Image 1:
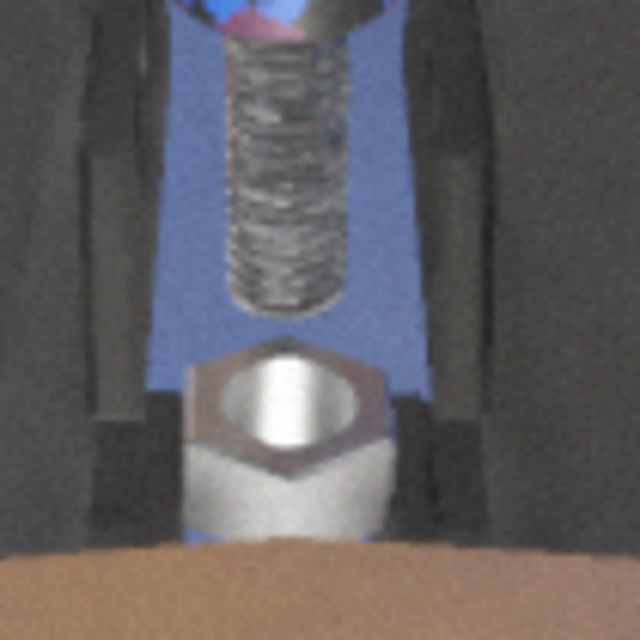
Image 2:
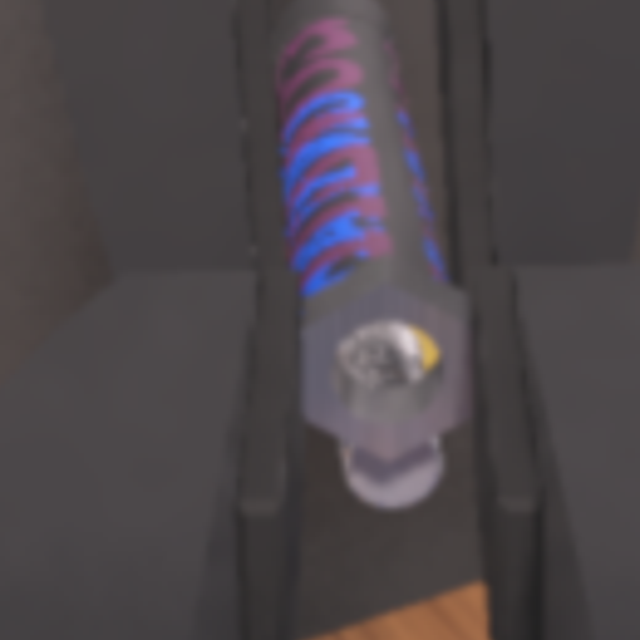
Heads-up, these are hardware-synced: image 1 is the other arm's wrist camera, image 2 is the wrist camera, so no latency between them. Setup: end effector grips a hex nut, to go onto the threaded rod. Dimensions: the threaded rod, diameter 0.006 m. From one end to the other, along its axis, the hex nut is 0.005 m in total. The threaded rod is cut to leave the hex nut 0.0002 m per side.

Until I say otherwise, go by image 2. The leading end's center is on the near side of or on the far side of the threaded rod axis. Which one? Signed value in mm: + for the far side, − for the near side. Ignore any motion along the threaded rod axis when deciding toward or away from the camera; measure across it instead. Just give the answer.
-8.5
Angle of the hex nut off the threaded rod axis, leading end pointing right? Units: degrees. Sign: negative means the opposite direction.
3.0
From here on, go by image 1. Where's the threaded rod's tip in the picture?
(287, 287)
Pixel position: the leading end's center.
(289, 401)
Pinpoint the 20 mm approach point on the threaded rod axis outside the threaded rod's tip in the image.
(289, 600)
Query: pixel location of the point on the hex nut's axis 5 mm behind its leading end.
(284, 485)
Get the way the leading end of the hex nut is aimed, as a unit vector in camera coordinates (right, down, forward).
[0.05, -0.88, -0.48]
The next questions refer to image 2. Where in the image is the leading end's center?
(386, 338)
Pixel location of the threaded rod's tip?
(393, 466)
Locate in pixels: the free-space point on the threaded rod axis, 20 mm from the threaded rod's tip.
(416, 631)
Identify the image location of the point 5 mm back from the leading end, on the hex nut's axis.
(387, 372)
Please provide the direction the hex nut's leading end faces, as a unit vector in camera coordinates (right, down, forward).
[0.01, -0.39, 0.92]
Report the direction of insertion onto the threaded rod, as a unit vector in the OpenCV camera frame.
[-0.04, -0.39, 0.92]
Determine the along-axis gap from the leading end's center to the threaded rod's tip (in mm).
0.4
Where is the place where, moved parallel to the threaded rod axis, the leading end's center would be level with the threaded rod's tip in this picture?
(386, 336)
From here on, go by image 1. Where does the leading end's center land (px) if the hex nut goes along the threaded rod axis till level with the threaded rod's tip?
(289, 394)
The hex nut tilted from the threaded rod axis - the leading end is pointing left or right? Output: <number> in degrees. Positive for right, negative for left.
3.0
